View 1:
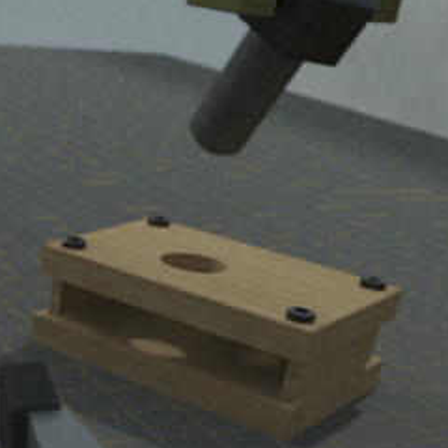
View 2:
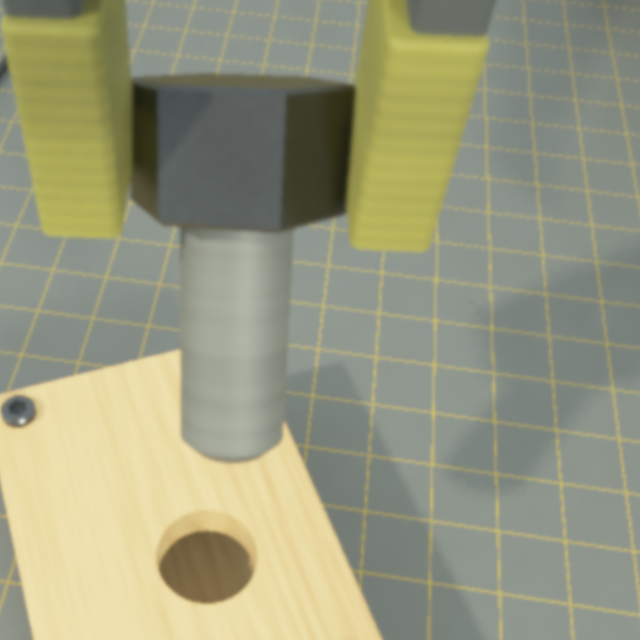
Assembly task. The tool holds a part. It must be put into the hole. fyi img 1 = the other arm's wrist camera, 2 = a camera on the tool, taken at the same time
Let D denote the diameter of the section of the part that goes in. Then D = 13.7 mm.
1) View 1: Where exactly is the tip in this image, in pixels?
(211, 140)
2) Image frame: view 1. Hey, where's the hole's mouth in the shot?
(193, 262)
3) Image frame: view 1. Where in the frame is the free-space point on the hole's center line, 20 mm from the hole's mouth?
(208, 181)
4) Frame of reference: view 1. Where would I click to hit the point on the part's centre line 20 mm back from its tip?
(258, 71)
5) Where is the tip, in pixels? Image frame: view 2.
(231, 446)
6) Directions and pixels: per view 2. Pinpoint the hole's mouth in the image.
(206, 555)
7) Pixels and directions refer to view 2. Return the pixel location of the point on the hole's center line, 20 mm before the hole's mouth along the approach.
(207, 494)
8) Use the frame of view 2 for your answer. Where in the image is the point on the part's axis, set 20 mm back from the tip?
(234, 302)
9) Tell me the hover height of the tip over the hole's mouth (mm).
30.1
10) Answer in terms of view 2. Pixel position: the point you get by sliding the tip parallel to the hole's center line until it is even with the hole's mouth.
(226, 545)
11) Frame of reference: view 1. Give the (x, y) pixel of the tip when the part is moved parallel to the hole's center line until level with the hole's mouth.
(188, 265)
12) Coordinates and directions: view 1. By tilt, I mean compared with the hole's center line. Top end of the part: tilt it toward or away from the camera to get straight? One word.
away
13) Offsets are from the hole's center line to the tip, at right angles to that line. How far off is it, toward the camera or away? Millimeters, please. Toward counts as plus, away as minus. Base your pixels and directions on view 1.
+3.4 mm
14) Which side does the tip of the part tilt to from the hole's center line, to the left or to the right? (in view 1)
left
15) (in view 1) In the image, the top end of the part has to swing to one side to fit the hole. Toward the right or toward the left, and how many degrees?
Toward the left, 21°
